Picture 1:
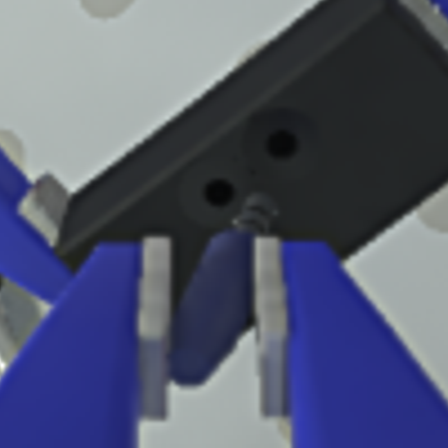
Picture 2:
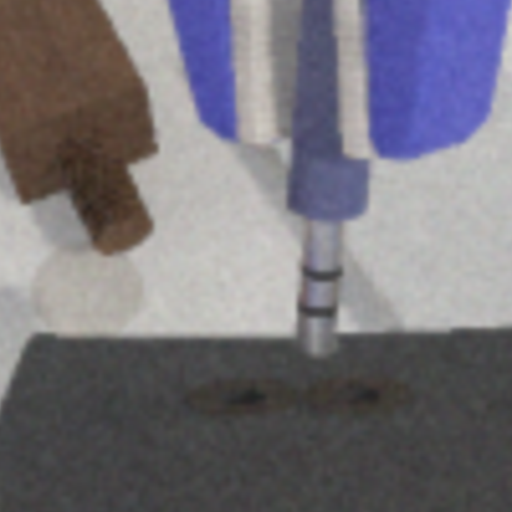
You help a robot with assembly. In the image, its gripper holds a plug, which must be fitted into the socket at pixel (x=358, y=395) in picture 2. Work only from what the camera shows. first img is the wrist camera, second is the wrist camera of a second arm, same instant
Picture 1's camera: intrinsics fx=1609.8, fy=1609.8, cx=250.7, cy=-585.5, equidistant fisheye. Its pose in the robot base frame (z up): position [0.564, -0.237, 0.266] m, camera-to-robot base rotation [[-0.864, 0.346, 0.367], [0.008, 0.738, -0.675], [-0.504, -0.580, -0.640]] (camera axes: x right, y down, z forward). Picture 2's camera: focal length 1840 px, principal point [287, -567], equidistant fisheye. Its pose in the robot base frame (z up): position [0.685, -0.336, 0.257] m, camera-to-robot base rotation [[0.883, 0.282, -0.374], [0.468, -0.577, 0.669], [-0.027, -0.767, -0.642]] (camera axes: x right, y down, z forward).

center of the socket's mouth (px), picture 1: [219, 193]
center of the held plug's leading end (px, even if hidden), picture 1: [261, 205]
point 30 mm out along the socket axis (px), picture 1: [205, 322]
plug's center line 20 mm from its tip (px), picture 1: [227, 281]
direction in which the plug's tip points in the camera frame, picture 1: [0.18, 0.06, 0.98]
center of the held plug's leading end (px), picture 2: [313, 351]
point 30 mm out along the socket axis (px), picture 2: [352, 55]
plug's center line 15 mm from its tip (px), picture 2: [327, 195]
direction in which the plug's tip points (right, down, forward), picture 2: [-0.07, 1.00, -0.01]
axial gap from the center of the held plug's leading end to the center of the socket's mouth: 2.9 mm
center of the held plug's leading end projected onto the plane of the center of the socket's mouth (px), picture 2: [314, 382]
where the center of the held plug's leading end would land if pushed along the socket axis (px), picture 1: [261, 194]

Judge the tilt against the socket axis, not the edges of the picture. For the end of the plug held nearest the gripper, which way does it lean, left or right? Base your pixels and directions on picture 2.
right

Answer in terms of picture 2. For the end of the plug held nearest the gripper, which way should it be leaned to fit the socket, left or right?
left

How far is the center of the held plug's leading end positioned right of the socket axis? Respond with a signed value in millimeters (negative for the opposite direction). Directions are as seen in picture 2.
-3.7

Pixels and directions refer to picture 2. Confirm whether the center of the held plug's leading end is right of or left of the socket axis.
left

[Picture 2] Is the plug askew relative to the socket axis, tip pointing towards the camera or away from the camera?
away

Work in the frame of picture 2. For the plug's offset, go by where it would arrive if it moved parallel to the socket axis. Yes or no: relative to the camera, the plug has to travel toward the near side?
Yes

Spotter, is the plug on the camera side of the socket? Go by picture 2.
No

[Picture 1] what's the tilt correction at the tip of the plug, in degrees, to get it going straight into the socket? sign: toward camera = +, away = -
+2°

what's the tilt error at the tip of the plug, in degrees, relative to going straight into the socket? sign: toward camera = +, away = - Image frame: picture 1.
-2°
